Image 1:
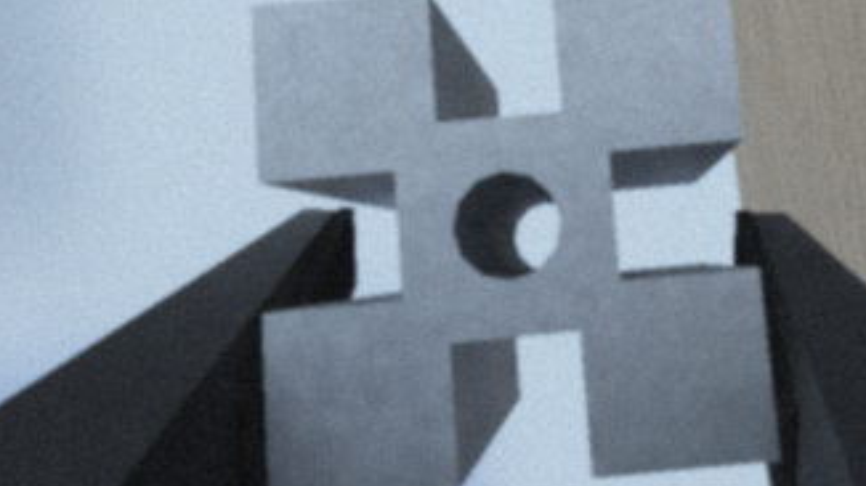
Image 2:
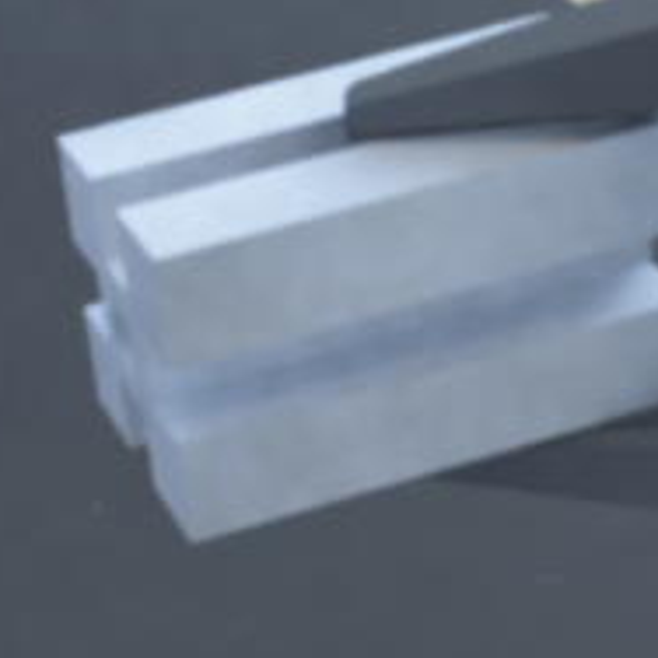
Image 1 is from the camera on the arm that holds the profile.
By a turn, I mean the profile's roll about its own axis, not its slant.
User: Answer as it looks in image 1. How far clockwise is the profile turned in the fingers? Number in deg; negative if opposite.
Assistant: -6
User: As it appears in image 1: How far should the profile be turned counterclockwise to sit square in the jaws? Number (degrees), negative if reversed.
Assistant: -6
